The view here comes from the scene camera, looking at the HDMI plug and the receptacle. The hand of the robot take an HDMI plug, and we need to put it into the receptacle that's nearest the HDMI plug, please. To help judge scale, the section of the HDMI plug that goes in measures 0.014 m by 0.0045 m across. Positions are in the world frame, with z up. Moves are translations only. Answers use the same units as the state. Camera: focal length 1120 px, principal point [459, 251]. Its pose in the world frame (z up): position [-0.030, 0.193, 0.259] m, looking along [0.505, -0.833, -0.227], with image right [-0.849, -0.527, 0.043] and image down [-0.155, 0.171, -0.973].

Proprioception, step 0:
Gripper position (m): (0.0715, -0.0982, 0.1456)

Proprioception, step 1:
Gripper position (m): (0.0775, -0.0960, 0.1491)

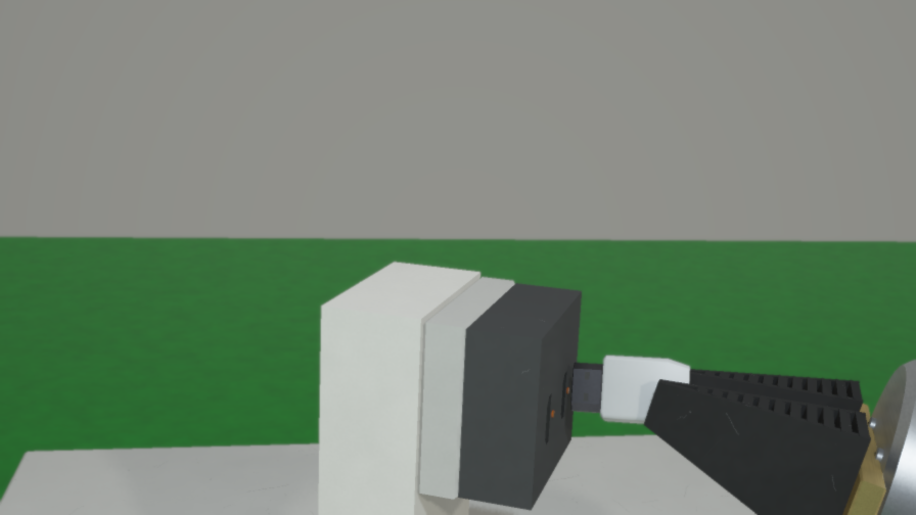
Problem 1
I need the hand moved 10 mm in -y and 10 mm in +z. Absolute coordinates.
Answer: (0.0775, -0.1060, 0.1591)
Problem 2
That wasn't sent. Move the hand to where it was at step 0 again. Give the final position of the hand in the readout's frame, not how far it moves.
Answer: (0.0715, -0.0982, 0.1456)
